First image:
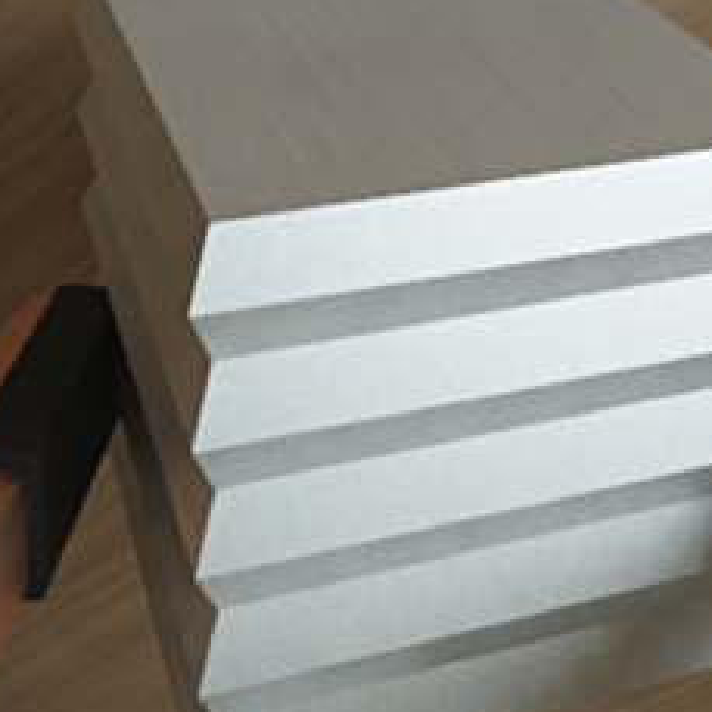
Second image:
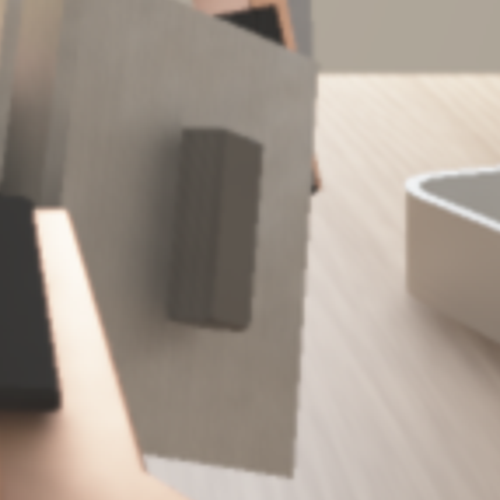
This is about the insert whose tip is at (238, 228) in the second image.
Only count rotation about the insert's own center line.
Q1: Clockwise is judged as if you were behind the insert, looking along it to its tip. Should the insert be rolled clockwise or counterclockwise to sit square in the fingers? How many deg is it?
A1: 22 deg clockwise

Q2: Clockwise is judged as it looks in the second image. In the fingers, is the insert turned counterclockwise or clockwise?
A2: clockwise
